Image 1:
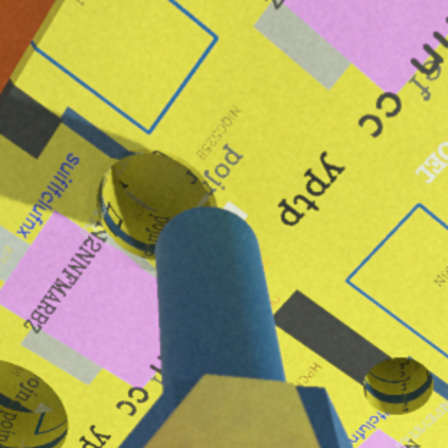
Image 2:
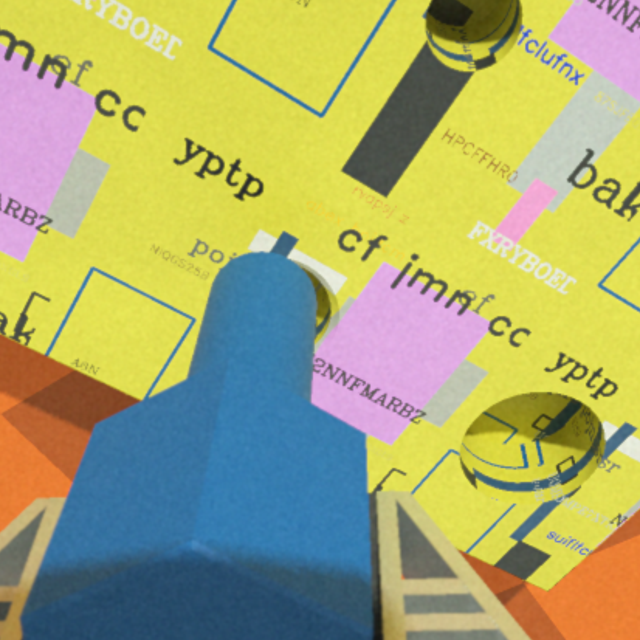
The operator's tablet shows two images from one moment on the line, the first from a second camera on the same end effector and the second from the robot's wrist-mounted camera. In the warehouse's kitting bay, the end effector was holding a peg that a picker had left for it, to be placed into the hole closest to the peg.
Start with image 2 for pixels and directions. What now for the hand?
Tilt the peg's back end 8.8° away from the camera, pivoting on its tip. Move the peg 1.9 mm right and 9.9 mm away from the camera. Then guide it straight in.
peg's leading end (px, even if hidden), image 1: (207, 248)
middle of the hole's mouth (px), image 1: (153, 212)
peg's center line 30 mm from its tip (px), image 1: (220, 355)
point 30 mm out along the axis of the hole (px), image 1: (125, 308)
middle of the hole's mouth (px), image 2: (274, 315)
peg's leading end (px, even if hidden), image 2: (263, 298)
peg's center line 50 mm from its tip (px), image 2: (236, 464)
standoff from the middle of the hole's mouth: 11.3 mm
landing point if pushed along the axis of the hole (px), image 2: (266, 261)
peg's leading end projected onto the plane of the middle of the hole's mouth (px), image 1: (213, 215)
